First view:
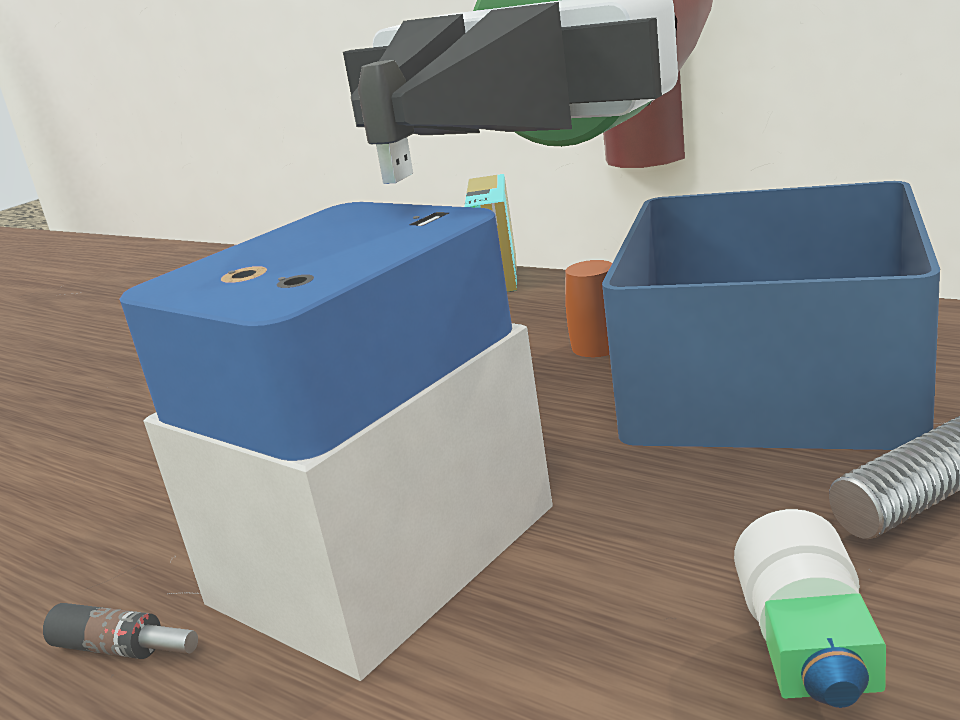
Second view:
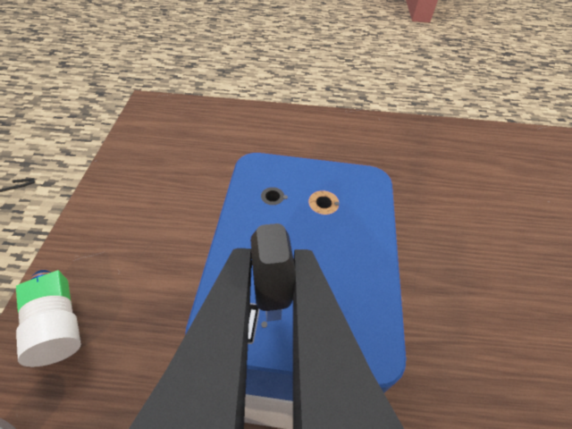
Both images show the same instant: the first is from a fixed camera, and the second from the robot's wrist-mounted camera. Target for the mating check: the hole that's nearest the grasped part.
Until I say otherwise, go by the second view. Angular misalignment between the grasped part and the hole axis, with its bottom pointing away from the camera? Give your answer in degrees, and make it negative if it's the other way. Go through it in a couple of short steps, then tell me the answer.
Bottom at (271, 301)
30 mm back along its center line: (272, 251)
If it were straight, that would be at (273, 249)
The difference has a component of 1.8 px nearer to the camera
At about 3.61 px/mm, that's 1.8 / 3.61 = 0.5 mm
Its back end leans asin(0.5 / 30) = 1° that way, so its bottom points further from the camera
So: +1
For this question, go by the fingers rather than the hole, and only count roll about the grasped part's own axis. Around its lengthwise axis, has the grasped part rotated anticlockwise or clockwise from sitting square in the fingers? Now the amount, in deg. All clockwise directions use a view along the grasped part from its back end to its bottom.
anticlockwise, 8 deg
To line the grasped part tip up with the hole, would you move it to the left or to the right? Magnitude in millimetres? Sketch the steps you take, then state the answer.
Bottom at (271, 301), hole at (248, 322)
Gap along the axis ≈ 13.0 mm
Pushed straight in, it lands at (271, 318)
Its miss has a component of 23.3 px to the right
Scale that way ≈ 3.05 px/mm
Offset = 23.3 / 3.05 = 7.6 mm
So: left, 7.6 mm
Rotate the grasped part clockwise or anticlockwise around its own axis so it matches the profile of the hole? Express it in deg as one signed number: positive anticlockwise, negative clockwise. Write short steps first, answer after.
Across its bottom, its midline runs from (264, 302) to (279, 300)
Matched to the hole, that would run from (264, 300) to (279, 302)
So it's rolled about 15° anticlockwise
So: -15
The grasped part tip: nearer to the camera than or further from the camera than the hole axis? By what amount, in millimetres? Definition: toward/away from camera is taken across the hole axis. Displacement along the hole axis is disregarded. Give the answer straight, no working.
further, 1.1 mm
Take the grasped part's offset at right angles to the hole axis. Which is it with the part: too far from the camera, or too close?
Too far from the camera, 1.1 mm.
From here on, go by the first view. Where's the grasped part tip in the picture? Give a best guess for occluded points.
(398, 178)
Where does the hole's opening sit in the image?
(429, 218)
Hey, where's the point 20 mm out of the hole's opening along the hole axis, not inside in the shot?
(417, 153)
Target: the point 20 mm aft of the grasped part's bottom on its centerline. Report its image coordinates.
(386, 111)
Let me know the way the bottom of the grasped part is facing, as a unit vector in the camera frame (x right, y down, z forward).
[0.14, 0.91, 0.39]
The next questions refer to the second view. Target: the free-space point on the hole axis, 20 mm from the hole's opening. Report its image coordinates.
(245, 296)
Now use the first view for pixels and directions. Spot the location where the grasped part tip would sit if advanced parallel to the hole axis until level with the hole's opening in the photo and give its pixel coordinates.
(406, 220)
